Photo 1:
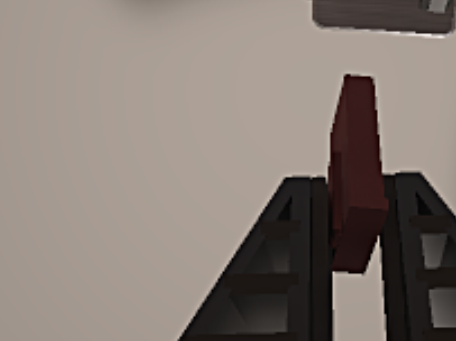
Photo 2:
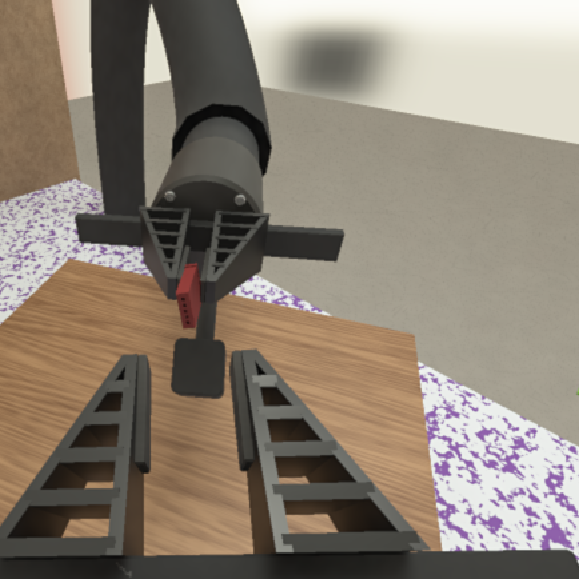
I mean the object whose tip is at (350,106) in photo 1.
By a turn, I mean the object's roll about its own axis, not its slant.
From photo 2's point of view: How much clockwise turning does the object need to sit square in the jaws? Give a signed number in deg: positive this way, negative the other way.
12
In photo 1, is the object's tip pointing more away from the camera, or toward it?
away
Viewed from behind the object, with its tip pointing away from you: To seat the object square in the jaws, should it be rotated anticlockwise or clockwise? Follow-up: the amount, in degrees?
12 degrees anticlockwise
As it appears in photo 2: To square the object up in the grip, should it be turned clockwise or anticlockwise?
clockwise
